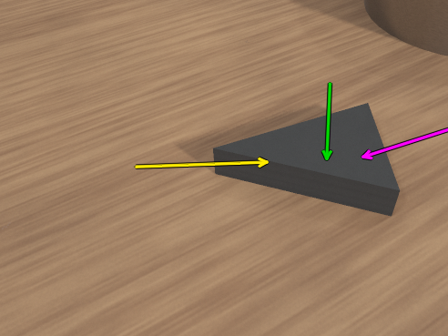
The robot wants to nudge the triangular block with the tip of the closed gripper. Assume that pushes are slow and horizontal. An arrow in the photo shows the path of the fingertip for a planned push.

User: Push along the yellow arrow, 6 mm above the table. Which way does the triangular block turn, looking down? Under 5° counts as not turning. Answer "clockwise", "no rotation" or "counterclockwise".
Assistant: no rotation
